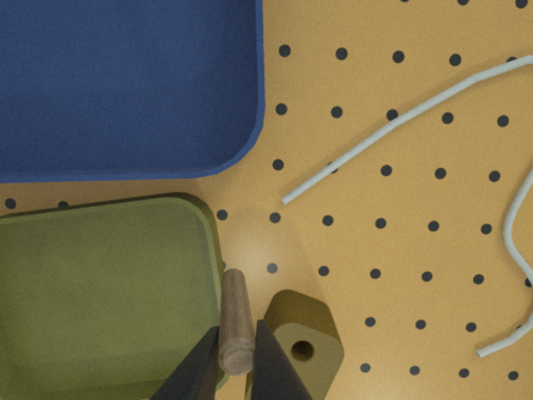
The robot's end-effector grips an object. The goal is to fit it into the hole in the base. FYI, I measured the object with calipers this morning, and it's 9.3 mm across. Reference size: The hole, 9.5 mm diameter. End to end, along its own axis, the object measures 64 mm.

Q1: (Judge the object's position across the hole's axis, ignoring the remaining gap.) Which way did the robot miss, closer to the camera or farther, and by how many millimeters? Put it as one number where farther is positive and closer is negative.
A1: -33.3 mm
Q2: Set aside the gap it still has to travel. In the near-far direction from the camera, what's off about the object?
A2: It's too near the camera.
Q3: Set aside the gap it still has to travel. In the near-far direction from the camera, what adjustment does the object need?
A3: Move it farther from the camera.
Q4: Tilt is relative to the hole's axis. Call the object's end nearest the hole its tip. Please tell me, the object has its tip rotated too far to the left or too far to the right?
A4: Too far to the left.
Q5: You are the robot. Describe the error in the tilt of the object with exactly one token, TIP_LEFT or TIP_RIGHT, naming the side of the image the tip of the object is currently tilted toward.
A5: TIP_LEFT
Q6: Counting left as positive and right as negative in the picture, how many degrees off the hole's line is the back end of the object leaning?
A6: -7°
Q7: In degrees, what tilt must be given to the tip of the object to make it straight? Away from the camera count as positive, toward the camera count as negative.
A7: -5°
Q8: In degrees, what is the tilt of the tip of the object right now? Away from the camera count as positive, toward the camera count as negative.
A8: +5°
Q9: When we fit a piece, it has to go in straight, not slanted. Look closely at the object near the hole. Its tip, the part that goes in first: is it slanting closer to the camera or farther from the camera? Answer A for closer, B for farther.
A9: B
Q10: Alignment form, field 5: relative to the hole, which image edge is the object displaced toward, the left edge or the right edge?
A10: Left edge
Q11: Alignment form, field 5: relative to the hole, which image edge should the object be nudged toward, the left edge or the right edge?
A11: Right edge
